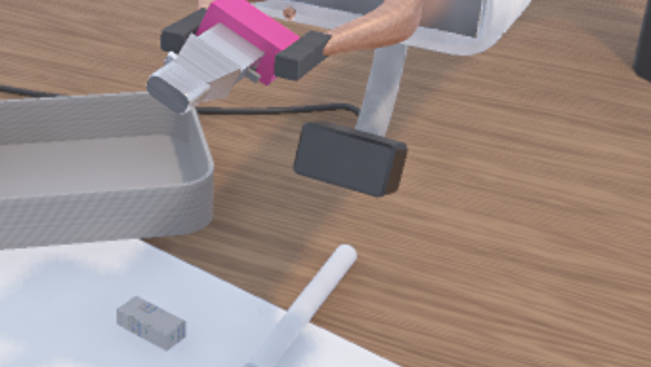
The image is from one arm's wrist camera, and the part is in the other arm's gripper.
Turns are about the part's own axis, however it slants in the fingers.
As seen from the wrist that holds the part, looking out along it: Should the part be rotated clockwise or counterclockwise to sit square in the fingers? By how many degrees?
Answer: clockwise, 23 deg
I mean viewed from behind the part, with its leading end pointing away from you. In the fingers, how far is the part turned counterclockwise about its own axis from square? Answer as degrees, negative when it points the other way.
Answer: 23
